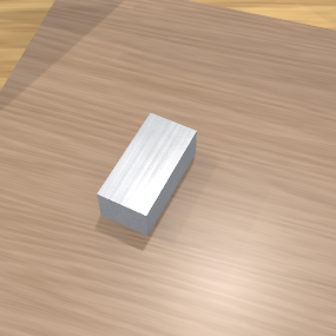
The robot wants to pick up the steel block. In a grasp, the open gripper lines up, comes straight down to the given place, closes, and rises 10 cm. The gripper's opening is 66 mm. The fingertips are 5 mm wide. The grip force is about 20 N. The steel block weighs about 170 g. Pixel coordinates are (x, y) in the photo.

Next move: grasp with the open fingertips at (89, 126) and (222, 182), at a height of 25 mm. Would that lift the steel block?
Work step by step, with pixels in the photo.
Way in: clear.
Between the pads: nothing. They close 7 mm short of it.
Answer: No
